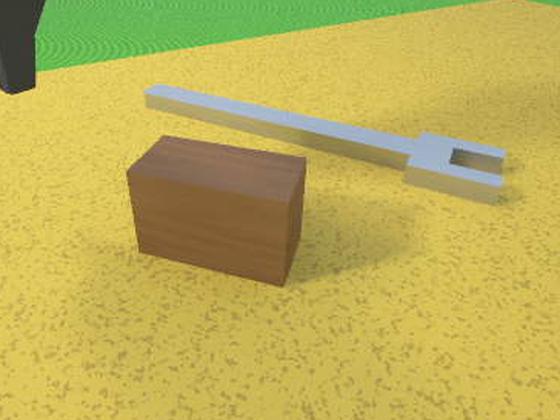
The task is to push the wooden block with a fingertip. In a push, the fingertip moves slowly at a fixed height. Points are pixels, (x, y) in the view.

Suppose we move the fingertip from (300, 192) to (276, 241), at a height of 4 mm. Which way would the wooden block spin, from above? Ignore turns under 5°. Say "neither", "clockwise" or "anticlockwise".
clockwise
